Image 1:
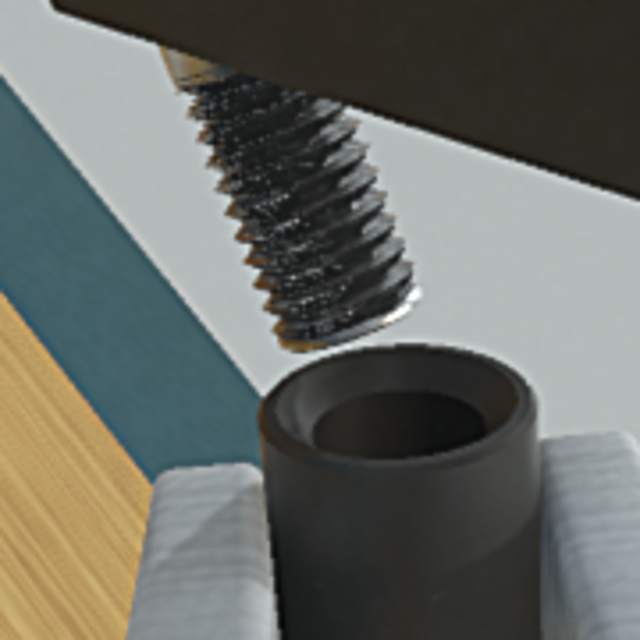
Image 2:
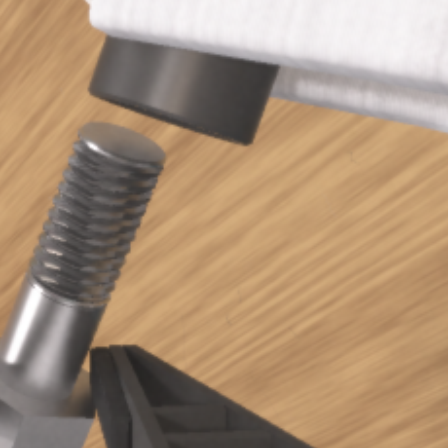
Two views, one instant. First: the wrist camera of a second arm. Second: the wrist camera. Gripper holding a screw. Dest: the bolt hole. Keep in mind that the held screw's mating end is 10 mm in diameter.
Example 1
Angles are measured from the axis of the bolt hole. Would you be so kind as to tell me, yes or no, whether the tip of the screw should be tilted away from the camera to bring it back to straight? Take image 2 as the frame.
Yes
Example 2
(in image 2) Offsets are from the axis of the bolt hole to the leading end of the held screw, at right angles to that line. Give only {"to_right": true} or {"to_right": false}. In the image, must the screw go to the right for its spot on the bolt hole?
{"to_right": true}
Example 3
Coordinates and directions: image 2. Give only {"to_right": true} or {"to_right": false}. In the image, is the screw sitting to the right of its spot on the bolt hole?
{"to_right": false}
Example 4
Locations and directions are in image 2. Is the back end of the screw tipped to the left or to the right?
left
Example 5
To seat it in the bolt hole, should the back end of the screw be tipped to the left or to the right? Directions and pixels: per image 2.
right
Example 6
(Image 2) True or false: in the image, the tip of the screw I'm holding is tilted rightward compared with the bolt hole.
True
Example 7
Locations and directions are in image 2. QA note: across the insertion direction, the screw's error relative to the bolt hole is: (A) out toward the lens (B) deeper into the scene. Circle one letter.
B
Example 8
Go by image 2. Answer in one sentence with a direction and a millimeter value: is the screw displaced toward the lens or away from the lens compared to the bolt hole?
It is displaced 4 mm away from the lens.
